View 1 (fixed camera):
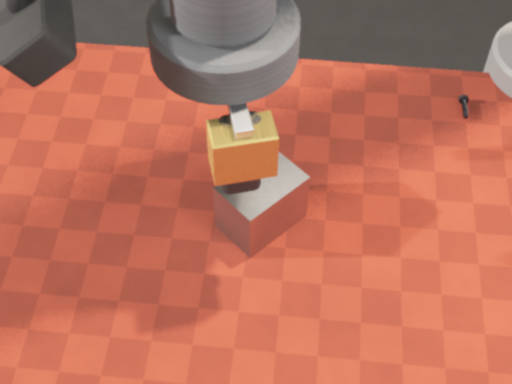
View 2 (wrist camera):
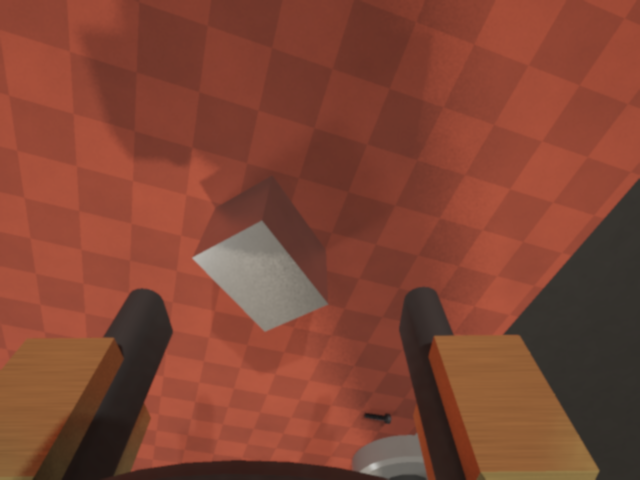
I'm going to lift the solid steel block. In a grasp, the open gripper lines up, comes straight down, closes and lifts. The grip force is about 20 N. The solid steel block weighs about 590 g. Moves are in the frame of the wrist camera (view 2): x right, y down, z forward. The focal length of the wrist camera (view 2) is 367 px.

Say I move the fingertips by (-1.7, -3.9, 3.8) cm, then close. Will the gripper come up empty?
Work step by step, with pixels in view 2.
Open fingertips: (164, 204) and (340, 204)
Their height above the table: 2.7 cm
Way in: clear.
The fingers overlap it by 1.5 cm from their tips.
They meet a corner or a slope.
That's too steep for friction to hold.
Answer: Yes.

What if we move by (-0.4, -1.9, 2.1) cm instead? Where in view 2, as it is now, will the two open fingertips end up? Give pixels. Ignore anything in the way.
(179, 252) and (377, 251)

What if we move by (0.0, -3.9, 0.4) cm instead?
(173, 194) and (398, 194)
